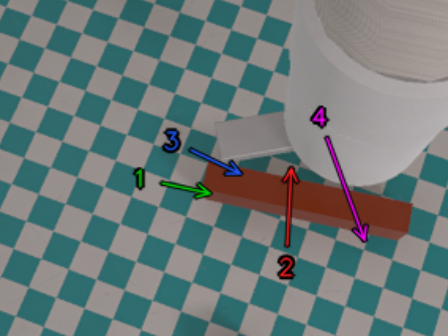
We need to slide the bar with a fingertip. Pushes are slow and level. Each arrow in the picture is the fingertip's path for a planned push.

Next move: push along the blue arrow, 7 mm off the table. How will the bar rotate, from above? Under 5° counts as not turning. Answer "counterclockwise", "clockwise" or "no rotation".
no rotation
